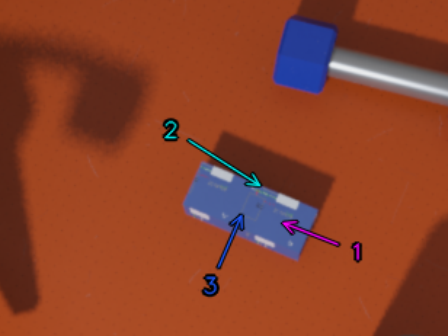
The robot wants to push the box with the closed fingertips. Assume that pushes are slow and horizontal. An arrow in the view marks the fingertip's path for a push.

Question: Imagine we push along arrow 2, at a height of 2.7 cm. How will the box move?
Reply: It slides along with almost no turn.
